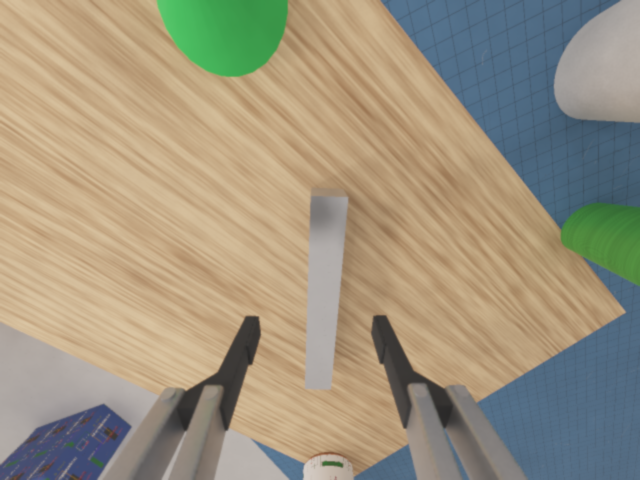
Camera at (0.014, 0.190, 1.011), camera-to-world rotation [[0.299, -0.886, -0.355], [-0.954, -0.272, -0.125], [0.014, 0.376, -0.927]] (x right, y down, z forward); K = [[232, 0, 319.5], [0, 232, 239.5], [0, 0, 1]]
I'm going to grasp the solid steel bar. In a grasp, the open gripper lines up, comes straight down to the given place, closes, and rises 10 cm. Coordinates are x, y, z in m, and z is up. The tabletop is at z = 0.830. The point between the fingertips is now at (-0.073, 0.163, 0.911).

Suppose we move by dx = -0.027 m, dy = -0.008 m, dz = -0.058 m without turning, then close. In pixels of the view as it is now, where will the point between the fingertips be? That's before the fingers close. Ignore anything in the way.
(315, 301)

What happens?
It's held firmly, and lifts cleanly.
